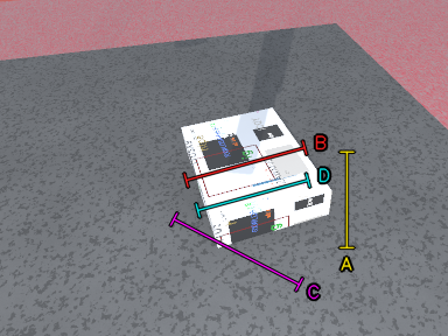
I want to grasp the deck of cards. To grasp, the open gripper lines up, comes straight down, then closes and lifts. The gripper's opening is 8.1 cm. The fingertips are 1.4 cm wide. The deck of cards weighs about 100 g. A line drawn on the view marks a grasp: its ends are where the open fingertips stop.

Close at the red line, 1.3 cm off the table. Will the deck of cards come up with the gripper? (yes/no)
yes
